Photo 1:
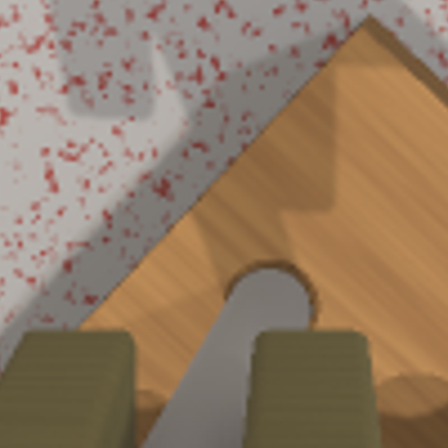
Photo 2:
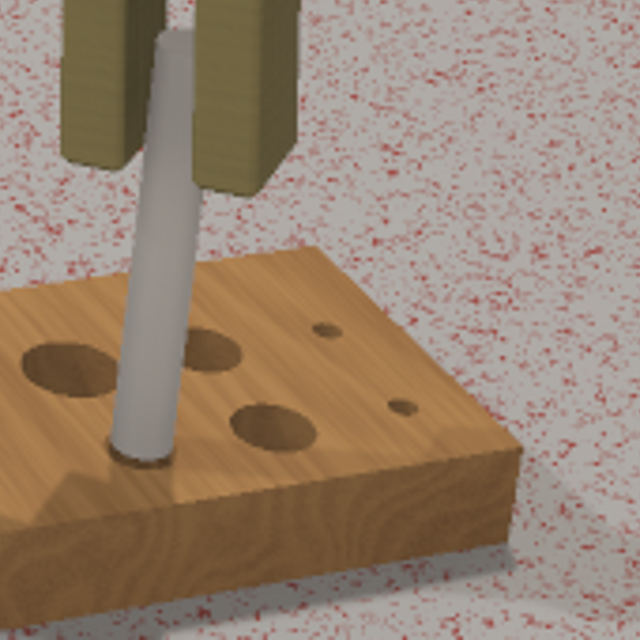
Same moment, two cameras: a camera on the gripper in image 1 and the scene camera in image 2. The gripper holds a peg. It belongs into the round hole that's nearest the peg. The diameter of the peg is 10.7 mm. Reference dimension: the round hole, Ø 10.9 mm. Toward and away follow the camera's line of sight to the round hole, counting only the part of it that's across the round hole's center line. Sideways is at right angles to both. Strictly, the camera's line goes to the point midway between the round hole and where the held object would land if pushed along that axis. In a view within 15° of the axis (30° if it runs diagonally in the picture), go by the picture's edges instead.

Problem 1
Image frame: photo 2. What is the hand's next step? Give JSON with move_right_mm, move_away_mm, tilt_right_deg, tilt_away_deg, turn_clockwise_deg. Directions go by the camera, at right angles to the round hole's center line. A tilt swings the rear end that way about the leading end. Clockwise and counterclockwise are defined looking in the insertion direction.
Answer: {"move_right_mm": 0.0, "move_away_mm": 0.0, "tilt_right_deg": 0, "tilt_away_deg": 0, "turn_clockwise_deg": 0}
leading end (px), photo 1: (269, 308)
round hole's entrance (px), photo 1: (271, 306)
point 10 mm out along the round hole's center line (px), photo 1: (262, 325)
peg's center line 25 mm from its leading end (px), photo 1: (245, 360)
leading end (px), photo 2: (141, 442)
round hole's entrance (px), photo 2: (140, 449)
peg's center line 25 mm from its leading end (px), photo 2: (156, 317)
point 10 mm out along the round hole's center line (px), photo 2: (146, 399)
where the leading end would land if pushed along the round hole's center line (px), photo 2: (140, 449)
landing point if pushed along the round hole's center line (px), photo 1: (271, 306)
